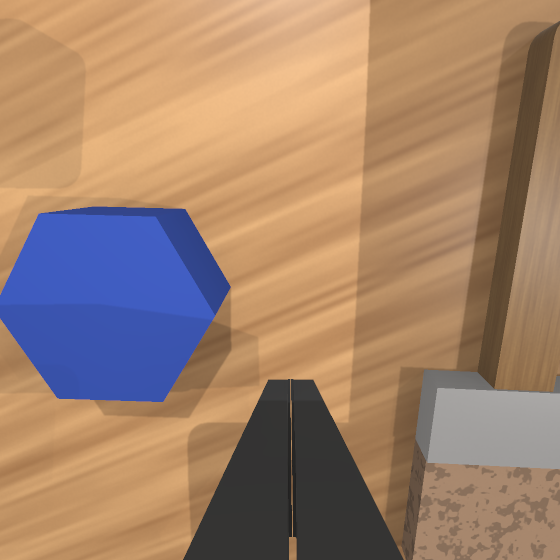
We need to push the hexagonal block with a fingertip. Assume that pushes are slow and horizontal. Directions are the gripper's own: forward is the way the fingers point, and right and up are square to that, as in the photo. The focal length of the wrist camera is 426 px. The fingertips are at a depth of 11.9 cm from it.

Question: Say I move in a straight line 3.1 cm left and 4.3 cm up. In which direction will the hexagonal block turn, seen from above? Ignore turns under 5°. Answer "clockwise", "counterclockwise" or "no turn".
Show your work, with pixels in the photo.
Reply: The push goes from (290, 406) to (169, 254).
In the photo, it goes mostly up.
The center of mass is at (126, 296). Projected to the push's height, it's at (112, 306).
The push's line passes right of the center of mass.
Pushing up, right of the center of mass, turns it counterclockwise.
Answer: counterclockwise

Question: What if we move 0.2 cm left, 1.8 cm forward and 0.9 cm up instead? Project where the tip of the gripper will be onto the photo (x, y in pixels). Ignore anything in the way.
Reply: (282, 351)

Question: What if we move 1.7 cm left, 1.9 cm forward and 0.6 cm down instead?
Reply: (240, 391)

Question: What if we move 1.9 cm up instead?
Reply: (290, 342)
